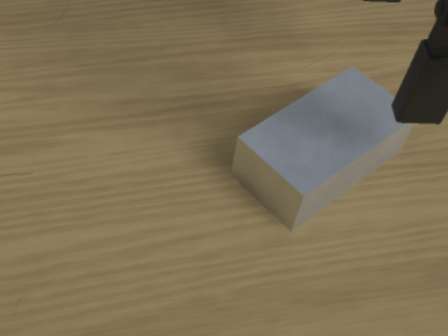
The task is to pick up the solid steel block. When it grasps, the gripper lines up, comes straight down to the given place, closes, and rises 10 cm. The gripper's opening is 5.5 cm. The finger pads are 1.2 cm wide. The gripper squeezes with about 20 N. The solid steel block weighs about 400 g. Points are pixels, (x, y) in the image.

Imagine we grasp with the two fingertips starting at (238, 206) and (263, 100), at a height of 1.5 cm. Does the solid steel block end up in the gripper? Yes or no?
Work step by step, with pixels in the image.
Way in: clear.
The fingers overlap it by 0.8 cm from their tips.
They meet a corner or a slope.
That's too steep for friction to hold.
Answer: No
